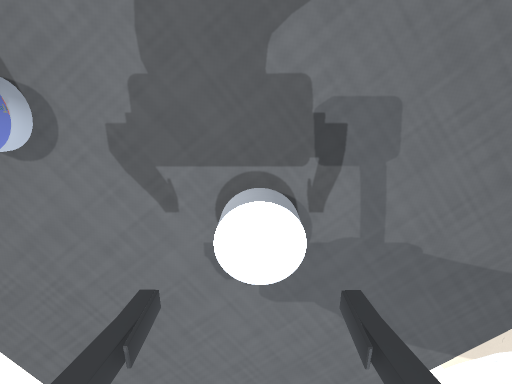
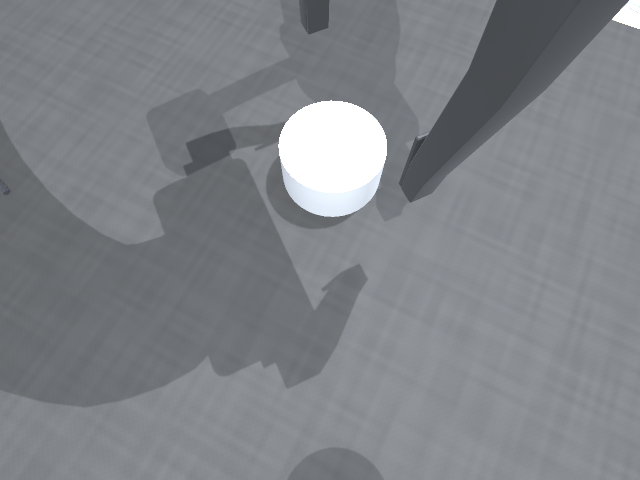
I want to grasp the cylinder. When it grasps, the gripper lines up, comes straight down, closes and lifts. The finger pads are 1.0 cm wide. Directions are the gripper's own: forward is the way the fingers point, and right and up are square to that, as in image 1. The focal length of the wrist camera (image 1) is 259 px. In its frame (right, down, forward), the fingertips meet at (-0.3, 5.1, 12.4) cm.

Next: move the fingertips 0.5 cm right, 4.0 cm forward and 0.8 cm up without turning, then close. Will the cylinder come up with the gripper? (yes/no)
yes
